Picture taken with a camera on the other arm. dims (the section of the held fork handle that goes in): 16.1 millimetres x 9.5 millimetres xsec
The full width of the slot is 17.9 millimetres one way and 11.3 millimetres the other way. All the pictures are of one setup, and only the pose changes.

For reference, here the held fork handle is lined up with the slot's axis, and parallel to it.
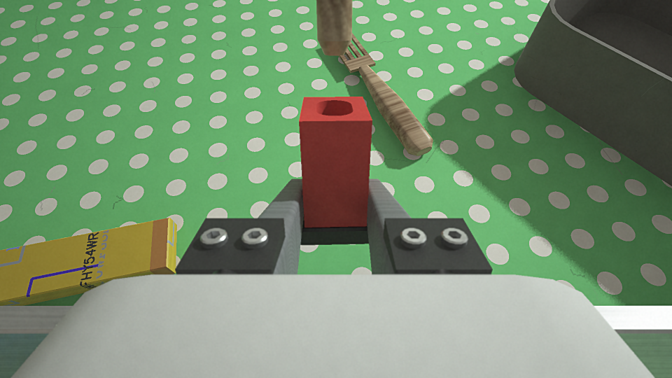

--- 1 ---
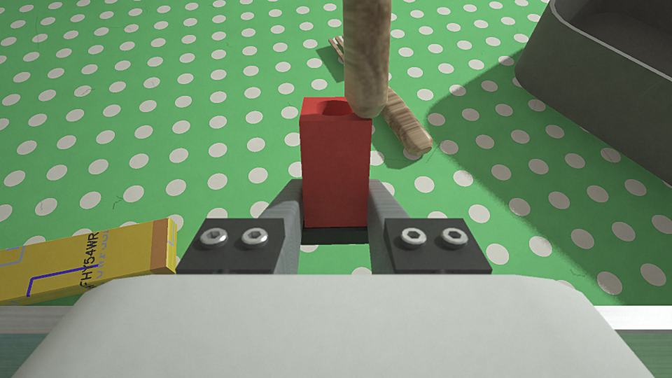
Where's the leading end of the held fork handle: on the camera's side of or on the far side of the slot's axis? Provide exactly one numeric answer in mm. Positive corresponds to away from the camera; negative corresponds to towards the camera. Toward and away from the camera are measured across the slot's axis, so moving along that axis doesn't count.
-10
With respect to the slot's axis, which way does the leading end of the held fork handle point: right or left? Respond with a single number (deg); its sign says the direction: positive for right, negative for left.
+2
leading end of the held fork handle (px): (365, 112)
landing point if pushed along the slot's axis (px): (365, 117)
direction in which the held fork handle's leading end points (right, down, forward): [0.03, 0.86, 0.50]

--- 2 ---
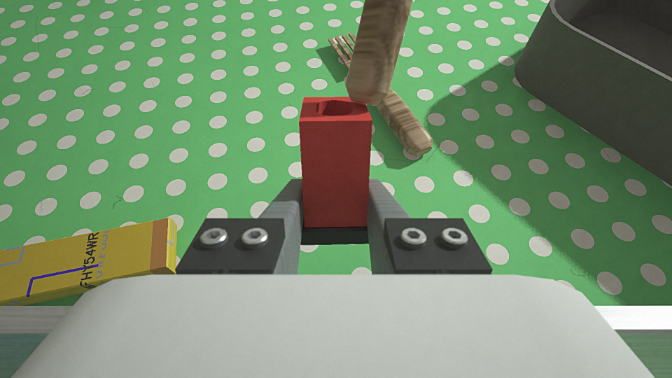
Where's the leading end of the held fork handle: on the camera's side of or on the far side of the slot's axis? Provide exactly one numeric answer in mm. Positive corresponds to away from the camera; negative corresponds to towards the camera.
+1
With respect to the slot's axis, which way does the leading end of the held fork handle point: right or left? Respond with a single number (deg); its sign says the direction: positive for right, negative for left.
-13
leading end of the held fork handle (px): (362, 102)
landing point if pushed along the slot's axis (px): (362, 107)
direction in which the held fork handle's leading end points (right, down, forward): [-0.23, 0.95, 0.23]

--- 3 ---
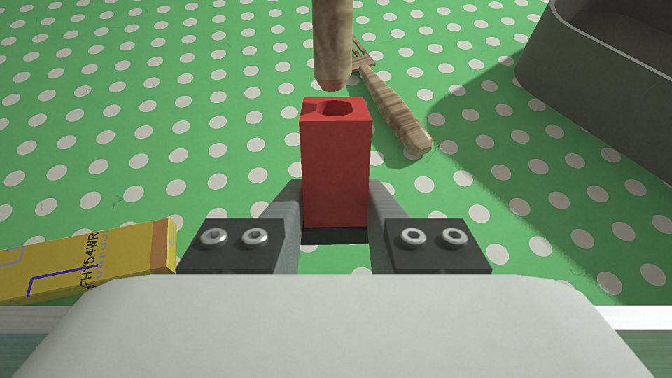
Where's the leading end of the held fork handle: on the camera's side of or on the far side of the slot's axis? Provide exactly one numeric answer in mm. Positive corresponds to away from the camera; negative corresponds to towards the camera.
+2
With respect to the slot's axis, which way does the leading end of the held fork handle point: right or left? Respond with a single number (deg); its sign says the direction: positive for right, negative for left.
0
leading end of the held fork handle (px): (333, 88)
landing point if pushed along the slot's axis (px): (333, 105)
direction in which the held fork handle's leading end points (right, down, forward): [0.00, 0.87, 0.49]

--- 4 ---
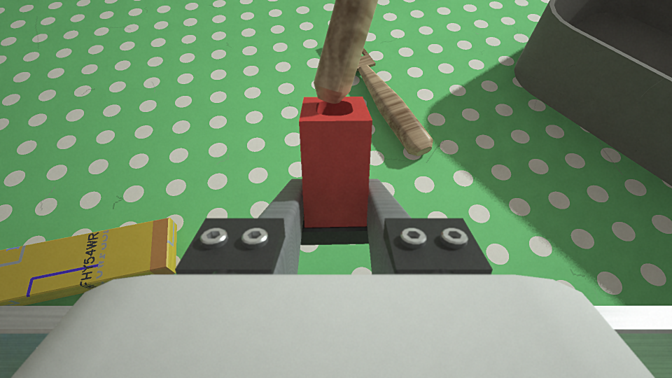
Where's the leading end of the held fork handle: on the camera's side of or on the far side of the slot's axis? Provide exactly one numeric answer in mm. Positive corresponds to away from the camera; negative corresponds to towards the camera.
0
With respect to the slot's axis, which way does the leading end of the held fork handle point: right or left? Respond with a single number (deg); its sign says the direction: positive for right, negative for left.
-17
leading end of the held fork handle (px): (328, 100)
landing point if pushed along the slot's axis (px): (328, 107)
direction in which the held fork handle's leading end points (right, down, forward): [-0.29, 0.88, 0.37]

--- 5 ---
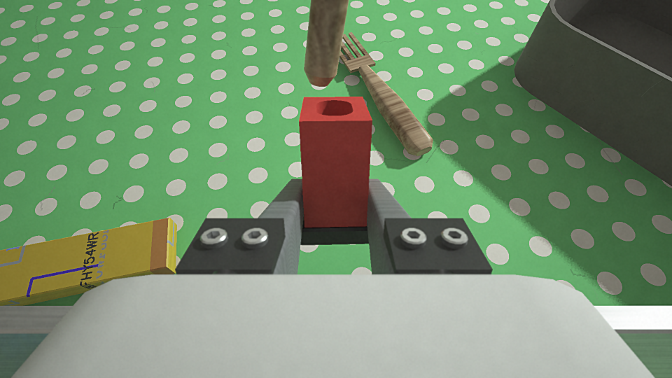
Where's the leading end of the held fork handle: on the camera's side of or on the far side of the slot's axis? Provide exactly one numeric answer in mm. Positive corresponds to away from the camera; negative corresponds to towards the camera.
+1
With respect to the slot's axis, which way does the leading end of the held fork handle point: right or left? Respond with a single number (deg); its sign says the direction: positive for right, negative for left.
-9
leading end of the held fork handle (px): (319, 80)
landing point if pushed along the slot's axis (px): (320, 107)
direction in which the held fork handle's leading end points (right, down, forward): [-0.16, 0.77, 0.62]
